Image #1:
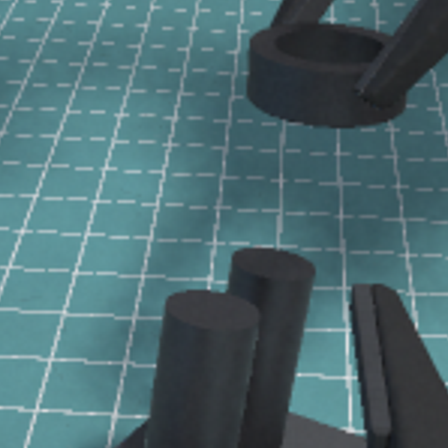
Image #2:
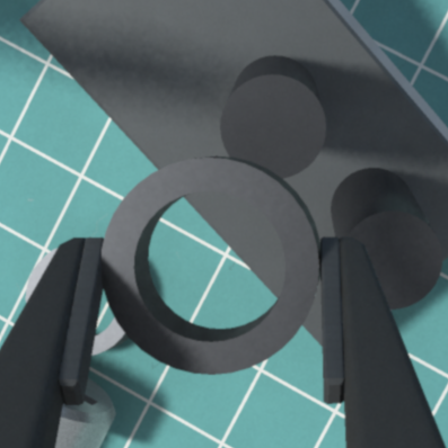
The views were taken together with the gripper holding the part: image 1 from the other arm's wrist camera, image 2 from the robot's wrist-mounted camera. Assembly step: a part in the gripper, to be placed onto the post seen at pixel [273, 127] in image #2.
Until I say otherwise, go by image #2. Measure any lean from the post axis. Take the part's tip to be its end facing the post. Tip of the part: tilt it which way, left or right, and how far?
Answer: 4° to the left

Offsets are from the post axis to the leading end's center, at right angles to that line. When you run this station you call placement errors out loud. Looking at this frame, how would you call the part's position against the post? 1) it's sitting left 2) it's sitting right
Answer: 1

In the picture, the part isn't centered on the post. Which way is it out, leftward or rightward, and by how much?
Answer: Leftward, 6.3 mm

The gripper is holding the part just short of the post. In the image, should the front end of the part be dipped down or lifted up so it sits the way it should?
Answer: up

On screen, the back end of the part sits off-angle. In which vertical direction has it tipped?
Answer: Up

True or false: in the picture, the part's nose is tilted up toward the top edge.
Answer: False

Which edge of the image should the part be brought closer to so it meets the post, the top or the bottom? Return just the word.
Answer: top

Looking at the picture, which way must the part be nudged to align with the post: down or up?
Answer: Up
